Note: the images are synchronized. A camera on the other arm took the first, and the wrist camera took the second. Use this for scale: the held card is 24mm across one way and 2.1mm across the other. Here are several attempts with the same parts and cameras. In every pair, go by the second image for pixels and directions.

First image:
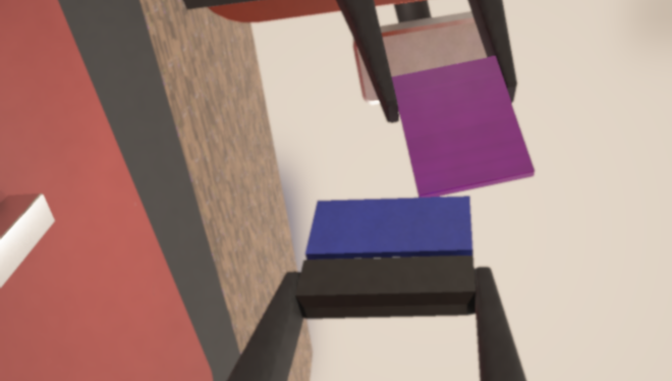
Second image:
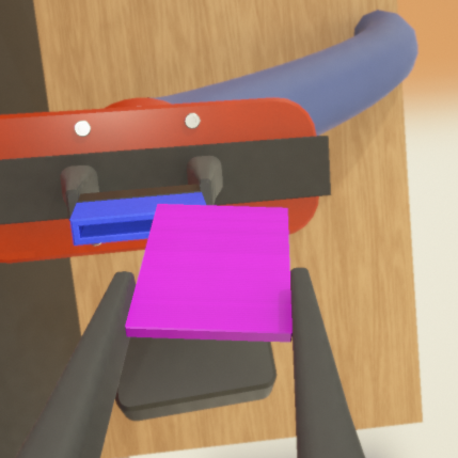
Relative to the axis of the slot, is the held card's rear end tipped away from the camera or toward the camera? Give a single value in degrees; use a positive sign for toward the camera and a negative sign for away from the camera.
-18

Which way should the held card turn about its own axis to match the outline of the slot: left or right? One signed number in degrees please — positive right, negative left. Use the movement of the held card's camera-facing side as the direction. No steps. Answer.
-3

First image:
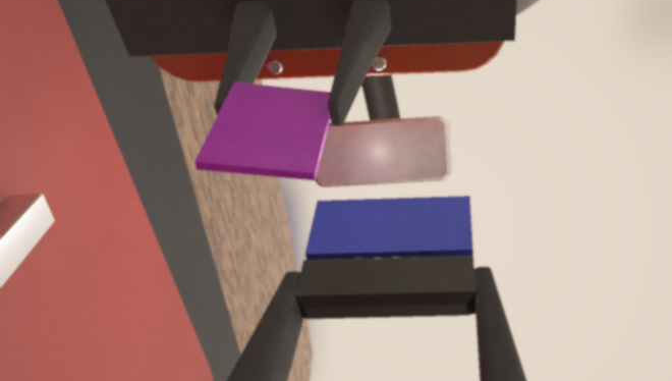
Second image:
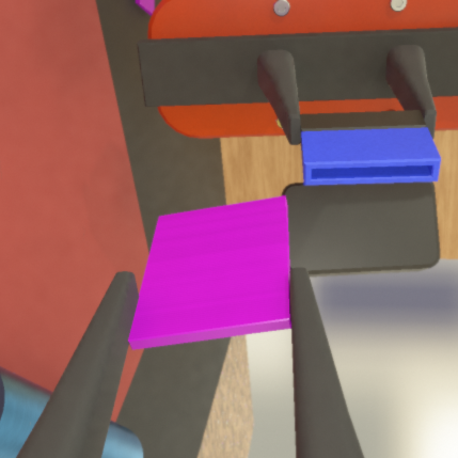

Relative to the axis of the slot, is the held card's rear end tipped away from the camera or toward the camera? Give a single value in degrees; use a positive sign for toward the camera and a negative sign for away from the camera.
0

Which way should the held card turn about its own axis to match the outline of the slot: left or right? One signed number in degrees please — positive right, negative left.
+9

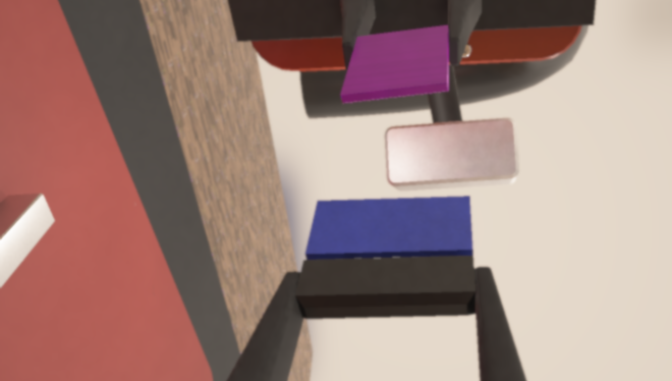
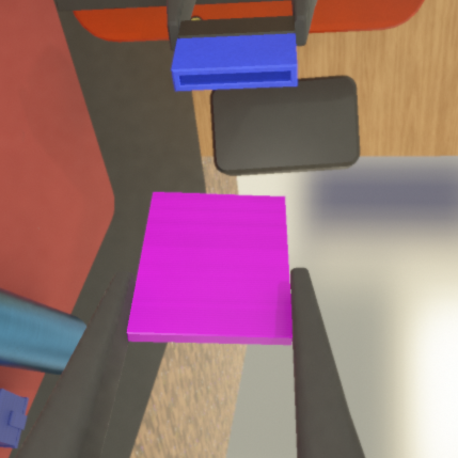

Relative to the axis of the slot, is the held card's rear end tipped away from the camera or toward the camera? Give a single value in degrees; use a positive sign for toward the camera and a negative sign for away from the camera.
+2

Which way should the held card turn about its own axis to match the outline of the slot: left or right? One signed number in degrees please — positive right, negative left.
-5
